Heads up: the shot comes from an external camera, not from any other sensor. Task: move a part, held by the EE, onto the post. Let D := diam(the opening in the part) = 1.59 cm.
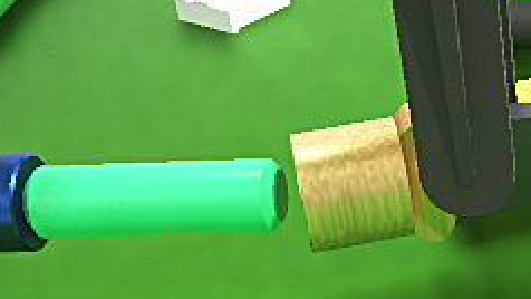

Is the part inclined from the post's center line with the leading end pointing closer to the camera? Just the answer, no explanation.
Yes

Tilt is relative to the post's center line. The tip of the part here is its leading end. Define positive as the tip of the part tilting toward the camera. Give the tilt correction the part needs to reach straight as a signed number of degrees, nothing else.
-16

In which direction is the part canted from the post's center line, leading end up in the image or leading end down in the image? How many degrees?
9° down

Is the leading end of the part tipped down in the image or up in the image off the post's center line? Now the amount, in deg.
9° down

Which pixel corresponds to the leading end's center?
(300,194)

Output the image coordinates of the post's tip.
(280,194)

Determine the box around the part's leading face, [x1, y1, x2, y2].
[288, 135, 312, 253]

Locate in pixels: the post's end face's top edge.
(279,167)

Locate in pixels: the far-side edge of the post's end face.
(288,194)

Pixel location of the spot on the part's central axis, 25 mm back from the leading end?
(415,173)

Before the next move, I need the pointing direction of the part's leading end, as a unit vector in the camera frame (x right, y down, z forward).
[-0.97, 0.19, -0.17]

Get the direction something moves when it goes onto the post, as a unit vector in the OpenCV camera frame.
[-1.00, 0.03, 0.09]

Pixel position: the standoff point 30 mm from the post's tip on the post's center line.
(417,190)

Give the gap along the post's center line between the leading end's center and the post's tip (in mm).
4.4

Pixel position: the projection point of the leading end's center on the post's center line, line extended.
(300,194)

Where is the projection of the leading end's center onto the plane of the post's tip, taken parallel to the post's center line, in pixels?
(280,195)

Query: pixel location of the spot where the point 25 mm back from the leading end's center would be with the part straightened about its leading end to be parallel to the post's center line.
(415,191)
